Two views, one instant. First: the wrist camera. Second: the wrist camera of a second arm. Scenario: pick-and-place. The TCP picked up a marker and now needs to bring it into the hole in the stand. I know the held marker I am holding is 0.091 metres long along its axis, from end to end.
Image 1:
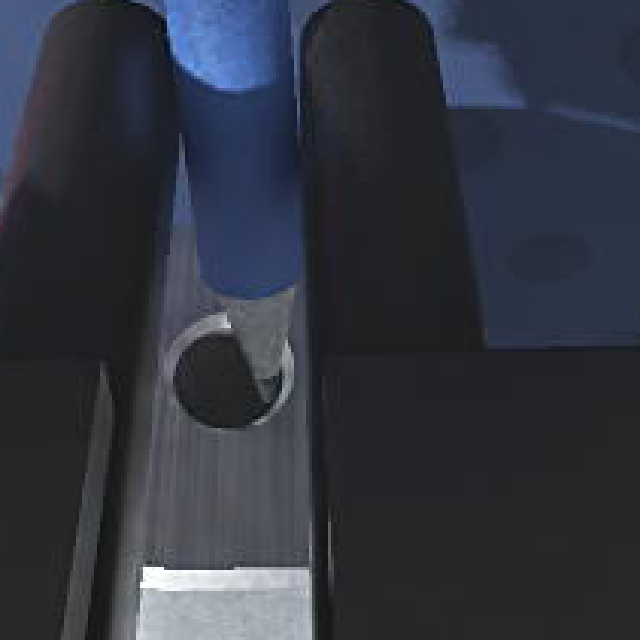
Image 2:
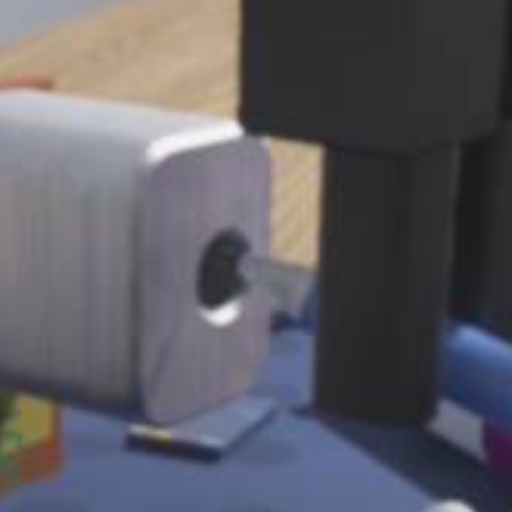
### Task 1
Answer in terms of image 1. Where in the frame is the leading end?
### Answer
(268, 400)
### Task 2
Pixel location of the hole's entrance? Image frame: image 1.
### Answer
(228, 370)
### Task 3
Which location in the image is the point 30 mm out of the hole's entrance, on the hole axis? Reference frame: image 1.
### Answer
(212, 198)
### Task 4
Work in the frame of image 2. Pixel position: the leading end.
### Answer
(219, 251)
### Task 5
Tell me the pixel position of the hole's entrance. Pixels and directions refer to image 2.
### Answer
(225, 275)
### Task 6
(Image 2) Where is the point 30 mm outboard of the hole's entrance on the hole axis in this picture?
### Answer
(386, 308)
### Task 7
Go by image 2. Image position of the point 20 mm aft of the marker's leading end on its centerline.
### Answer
(327, 302)
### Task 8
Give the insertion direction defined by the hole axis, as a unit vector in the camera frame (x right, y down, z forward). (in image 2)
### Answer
[-0.82, -0.24, 0.52]
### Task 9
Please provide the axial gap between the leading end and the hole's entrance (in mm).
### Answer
2
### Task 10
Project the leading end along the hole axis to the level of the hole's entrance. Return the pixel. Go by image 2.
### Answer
(207, 249)
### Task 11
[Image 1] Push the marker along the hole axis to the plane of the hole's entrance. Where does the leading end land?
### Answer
(268, 411)
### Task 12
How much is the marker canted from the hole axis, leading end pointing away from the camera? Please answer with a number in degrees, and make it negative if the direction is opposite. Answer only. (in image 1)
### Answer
-14.3
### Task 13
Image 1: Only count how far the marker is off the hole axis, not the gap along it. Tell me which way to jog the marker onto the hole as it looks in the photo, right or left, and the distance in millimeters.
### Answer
Left, 4 millimeters
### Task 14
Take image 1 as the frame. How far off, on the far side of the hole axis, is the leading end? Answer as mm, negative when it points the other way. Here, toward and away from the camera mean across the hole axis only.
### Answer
-6
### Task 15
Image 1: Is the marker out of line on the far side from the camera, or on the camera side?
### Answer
On the camera side, 6 mm.
